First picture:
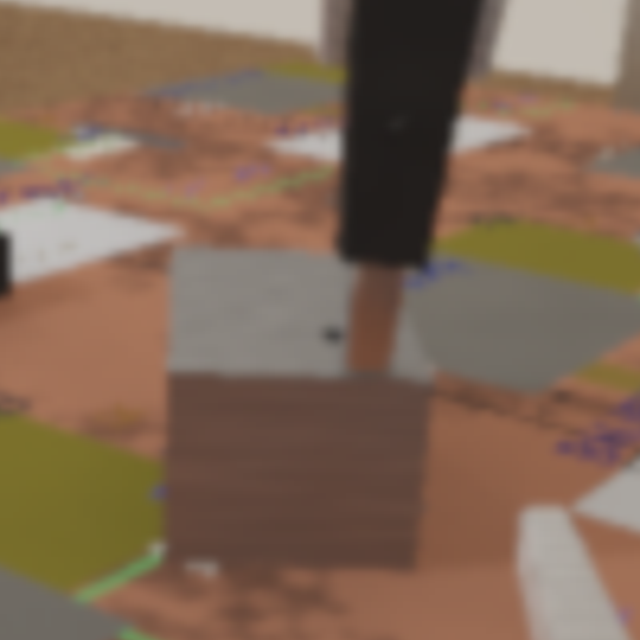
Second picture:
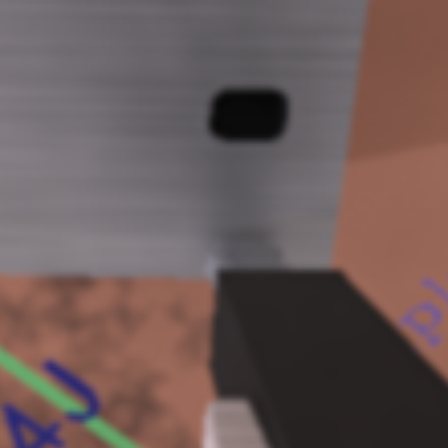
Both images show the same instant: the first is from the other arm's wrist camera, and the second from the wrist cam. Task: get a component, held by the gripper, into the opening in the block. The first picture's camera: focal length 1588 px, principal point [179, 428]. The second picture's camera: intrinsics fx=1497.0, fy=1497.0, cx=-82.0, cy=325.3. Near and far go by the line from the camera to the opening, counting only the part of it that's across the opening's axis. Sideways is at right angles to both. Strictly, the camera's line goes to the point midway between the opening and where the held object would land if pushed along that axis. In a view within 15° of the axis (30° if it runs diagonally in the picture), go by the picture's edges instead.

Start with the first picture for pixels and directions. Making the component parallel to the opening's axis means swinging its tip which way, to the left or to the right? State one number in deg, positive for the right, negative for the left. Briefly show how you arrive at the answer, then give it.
Tip at [365, 366]
50 mm back along its center line: [406, 57]
If it were straight, that would be at [390, 59]
The difference has a component of 16.2 px to the right
At about 6.53 px/mm, that's 16.2 / 6.53 = 2.5 mm
Its back end leans asin(2.5 / 50) = 3° that way, so its tip points to the left
=> 3
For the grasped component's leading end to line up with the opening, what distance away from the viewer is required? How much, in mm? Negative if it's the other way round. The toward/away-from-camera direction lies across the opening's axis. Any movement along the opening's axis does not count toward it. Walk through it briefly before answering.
The first picture: tip at [365, 366], opening at [348, 335]
The second picture: tip at [242, 260], opening at [248, 115]
Let g be the gap along the axis, d the offset away from the first picture's camera, and s the offset to the right in the first picture
s ≈ 3.2 mm
In the first picture it looks -4.9 mm out along the axis: 0.95 g + 0.31 d = -4.9
In the second picture it looks 16.2 mm out along the axis: 0.37 g - 0.78 d + 0.5 s = 16.2
Solving: g = 0.8 mm, d = -18.3 mm
=> 18.3
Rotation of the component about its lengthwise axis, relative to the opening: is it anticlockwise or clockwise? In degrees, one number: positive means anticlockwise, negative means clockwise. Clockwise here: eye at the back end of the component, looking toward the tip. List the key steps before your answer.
Across its tip, its midline runs from [339, 364] to [390, 368]
Matched to the opening, that would run from [339, 364] to [390, 368]
So it's rolled about 0°
=> 0
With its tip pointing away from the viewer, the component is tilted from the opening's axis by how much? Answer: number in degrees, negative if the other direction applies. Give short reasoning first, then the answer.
If it were straight, the component would be seen about 71° from end-on
It's seen about 75° from end-on
Its back end leans 75 - 71 = 4° away from the viewer, so its tip points toward the viewer
=> -4
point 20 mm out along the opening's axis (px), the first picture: [357, 224]
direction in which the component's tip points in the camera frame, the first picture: [-0.09, 0.95, 0.31]
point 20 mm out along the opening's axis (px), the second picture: [274, 179]
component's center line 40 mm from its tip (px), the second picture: [321, 407]
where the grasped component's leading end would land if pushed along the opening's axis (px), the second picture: [241, 257]
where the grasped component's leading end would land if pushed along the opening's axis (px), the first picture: [364, 371]
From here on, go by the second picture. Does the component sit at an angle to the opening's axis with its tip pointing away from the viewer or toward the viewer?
away
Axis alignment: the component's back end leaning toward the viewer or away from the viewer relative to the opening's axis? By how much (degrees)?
toward, 2°
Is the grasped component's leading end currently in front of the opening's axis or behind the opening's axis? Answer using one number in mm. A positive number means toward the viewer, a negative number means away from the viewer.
-17.5
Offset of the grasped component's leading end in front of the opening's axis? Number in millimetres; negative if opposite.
-17.5
